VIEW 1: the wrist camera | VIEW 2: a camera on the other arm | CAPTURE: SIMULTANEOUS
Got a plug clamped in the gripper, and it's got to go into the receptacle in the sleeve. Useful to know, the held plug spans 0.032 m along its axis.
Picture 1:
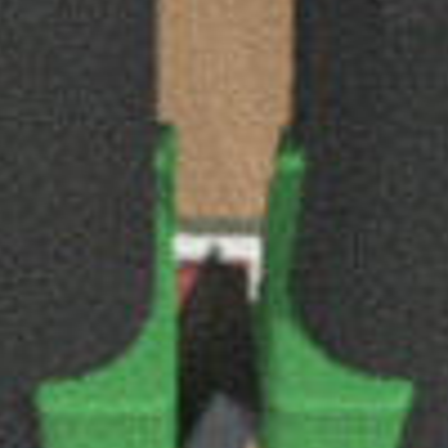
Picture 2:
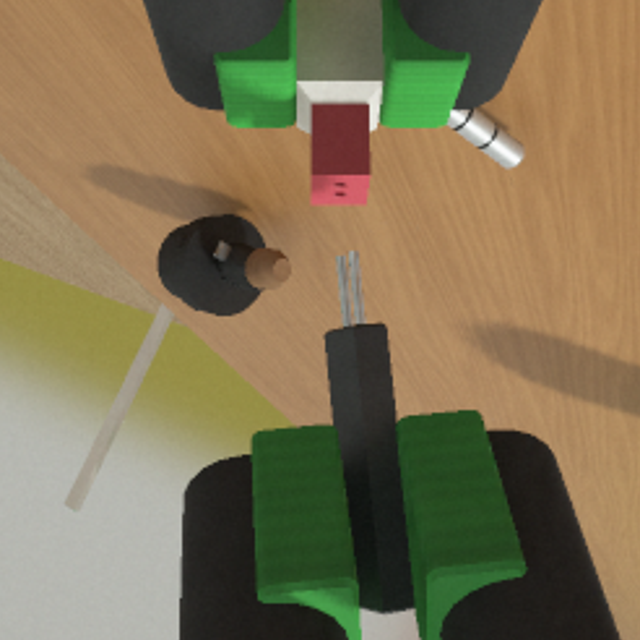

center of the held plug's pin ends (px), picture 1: [206, 263]
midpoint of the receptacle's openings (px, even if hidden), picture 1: [208, 327]
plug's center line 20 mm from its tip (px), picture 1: [213, 366]
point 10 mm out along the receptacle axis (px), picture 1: [199, 353]
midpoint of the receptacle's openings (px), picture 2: [339, 190]
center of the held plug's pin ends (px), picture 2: [346, 253]
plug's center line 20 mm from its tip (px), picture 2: [369, 467]
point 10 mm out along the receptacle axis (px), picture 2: [340, 282]
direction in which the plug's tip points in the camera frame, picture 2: [-0.10, -0.98, 0.19]
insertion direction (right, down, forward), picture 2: [0.00, -0.93, 0.37]
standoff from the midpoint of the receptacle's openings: 9 mm
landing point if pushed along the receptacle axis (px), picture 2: [345, 166]
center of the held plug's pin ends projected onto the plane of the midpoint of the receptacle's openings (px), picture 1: [215, 245]

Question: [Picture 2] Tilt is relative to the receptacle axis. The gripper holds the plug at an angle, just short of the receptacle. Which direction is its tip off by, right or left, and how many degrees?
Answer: Left, 5.2 degrees

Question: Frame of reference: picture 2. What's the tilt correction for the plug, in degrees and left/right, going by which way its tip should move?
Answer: 5.2° right

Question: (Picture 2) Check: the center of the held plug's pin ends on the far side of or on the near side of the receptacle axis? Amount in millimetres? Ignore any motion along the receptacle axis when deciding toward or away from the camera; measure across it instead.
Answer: 7 mm to the near side

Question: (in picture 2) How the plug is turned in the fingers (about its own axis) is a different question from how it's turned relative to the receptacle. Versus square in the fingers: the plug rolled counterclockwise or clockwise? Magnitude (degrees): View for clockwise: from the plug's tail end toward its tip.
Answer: 25.3° clockwise

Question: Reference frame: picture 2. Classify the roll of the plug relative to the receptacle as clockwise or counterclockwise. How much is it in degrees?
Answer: 25.3° clockwise

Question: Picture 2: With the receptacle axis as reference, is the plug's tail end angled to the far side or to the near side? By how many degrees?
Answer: 10.4° to the far side

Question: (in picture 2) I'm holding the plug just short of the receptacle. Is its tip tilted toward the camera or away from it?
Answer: Toward the camera.

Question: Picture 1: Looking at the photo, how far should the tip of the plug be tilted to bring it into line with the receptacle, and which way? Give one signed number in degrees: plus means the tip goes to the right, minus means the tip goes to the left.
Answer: 5.5°

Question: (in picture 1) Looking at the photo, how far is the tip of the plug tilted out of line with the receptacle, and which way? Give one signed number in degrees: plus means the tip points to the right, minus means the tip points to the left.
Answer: -5.5°
